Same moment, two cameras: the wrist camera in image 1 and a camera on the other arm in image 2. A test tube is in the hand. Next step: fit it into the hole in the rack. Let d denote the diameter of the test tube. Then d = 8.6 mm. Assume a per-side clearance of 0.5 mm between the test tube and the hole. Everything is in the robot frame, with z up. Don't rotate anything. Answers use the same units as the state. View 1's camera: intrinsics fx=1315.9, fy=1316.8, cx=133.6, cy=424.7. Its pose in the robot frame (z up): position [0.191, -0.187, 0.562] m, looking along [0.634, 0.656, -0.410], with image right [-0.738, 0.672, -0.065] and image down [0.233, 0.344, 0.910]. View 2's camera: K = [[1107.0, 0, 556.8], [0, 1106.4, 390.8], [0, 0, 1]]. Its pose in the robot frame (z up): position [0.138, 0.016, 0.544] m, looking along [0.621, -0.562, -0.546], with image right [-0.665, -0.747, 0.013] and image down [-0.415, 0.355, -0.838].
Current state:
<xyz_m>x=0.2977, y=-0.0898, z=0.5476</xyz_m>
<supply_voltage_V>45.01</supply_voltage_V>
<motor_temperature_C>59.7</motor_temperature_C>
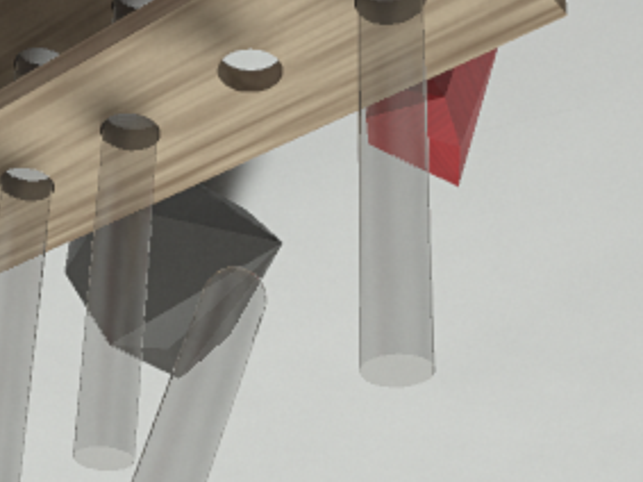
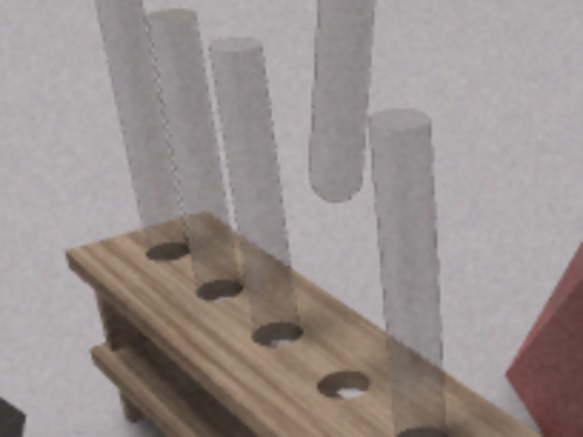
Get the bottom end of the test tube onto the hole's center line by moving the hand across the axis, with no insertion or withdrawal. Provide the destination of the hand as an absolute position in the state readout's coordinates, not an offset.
x=0.2988, y=-0.0885, z=0.5476

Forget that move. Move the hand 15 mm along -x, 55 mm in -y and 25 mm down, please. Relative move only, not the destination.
x=-0.0150, y=-0.0550, z=-0.0250
